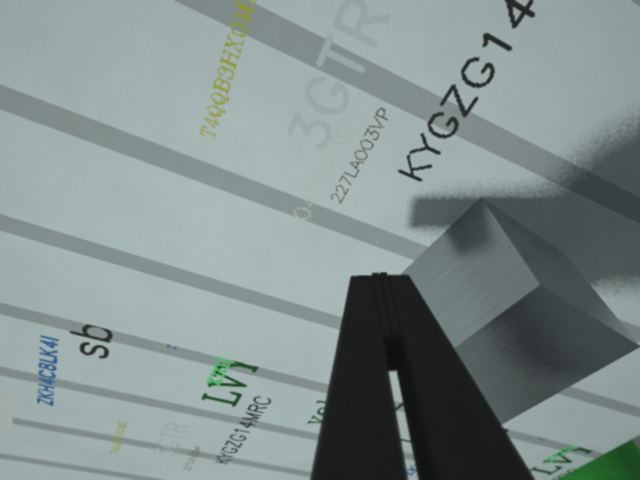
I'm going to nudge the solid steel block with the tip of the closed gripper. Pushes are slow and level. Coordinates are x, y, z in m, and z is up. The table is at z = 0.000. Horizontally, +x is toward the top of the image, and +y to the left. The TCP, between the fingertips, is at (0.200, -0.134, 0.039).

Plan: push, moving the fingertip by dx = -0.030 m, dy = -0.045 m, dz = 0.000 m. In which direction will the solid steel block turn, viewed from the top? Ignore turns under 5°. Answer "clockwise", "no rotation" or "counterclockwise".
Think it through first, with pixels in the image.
The push goes from (377, 289) to (506, 354).
In the image, it goes mostly right.
The center of mass is at (489, 315). Projected to the push's height, it's at (507, 354).
The push's line passes through the center of mass.
Pushing right, through the center of mass, slides it with almost no turn.
Answer: no rotation

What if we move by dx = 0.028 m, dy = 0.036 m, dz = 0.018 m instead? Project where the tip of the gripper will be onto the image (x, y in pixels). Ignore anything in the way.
(219, 250)

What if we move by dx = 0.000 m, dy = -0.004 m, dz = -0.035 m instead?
(375, 218)
